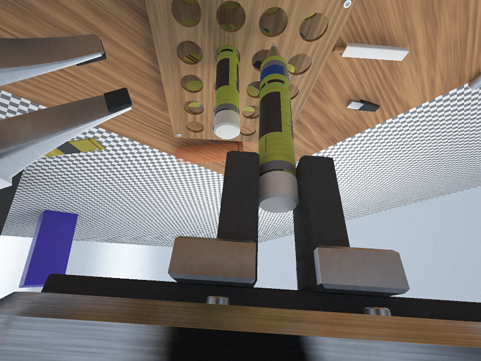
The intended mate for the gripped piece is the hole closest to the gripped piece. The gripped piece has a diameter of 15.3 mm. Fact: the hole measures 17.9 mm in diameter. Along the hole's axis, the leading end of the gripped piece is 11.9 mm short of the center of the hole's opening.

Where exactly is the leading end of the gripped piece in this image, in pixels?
[273, 44]
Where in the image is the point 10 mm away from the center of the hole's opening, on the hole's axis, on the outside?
[274, 32]
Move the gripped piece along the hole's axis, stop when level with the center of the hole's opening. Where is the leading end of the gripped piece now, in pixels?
[271, 32]
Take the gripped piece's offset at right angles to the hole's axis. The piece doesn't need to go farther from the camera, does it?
No, it doesn't.
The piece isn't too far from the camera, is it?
Yes, it is.
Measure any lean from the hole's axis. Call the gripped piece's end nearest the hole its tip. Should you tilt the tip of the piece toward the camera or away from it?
toward
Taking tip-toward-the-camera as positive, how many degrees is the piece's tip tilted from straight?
-7 degrees
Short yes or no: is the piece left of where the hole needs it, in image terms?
Yes
